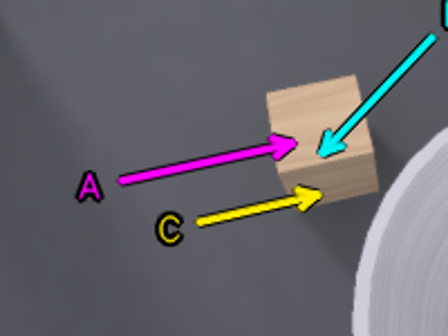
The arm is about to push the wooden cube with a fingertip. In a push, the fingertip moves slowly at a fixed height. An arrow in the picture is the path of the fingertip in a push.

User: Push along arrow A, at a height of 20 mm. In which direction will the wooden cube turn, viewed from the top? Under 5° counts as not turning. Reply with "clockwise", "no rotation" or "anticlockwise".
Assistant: no rotation
